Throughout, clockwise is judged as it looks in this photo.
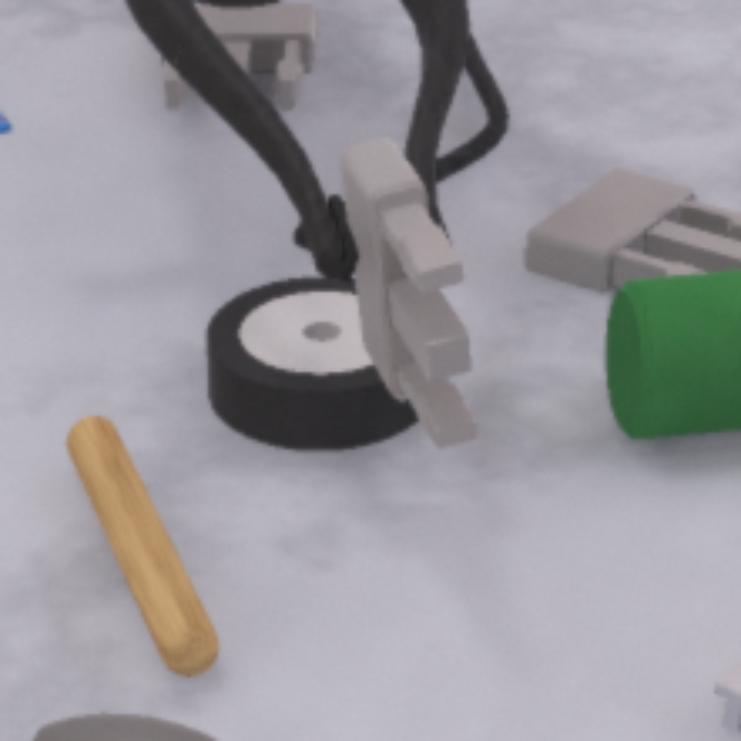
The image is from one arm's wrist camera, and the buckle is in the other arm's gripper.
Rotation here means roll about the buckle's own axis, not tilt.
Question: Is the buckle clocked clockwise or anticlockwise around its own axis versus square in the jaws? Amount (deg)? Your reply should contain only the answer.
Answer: 19.6° anticlockwise
